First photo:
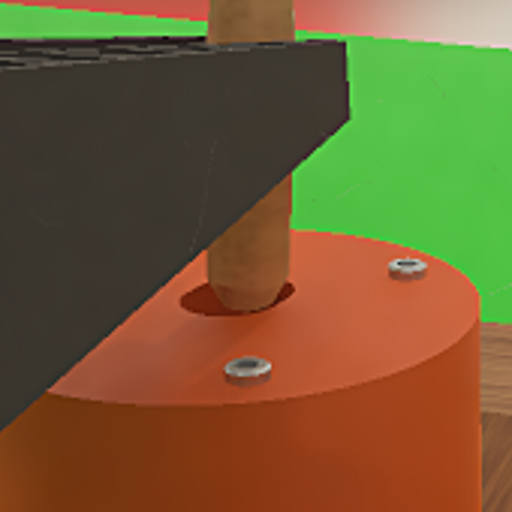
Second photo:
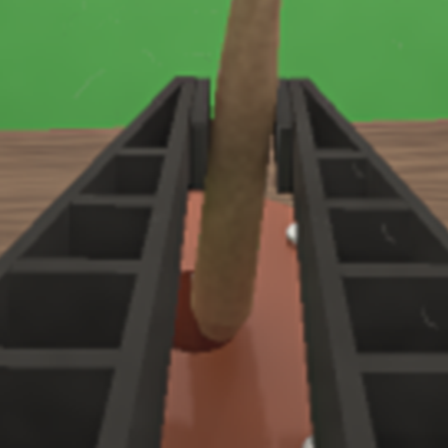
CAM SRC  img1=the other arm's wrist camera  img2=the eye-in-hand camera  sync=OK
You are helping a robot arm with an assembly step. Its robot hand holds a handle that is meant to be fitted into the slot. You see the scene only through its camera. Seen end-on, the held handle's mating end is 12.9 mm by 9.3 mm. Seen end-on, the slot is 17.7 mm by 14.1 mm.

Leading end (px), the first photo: (248, 302)
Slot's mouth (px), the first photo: (237, 295)
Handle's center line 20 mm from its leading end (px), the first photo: (250, 158)
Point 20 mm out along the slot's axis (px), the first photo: (226, 154)
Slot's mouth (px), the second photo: (195, 308)
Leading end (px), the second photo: (219, 322)
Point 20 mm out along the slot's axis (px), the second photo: (203, 185)
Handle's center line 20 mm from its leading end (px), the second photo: (234, 191)
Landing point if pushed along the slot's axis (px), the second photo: (218, 325)
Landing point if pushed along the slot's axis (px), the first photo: (248, 305)
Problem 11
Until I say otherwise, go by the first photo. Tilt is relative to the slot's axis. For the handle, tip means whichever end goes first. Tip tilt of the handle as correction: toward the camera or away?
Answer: As correction, the tip should be tilted 2° away from the camera.
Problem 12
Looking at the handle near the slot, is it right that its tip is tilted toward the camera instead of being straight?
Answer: Yes
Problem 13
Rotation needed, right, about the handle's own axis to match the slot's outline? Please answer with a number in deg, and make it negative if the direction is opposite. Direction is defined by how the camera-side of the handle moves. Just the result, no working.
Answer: 0
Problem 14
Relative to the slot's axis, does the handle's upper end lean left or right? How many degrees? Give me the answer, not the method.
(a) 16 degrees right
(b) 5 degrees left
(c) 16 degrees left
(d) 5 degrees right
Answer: d
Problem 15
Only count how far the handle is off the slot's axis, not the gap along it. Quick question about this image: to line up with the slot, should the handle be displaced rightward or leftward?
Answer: It should be displaced leftward.
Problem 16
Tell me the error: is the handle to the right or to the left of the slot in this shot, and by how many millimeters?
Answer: To the right, 1.3 millimeters
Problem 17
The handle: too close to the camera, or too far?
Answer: Too close
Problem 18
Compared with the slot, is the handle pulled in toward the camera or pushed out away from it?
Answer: Pulled in
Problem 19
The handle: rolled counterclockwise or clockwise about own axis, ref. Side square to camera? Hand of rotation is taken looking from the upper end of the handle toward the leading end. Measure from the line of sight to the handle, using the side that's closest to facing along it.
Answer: Clockwise
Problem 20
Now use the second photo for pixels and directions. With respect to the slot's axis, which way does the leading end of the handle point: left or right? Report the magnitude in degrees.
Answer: Left, 3 degrees
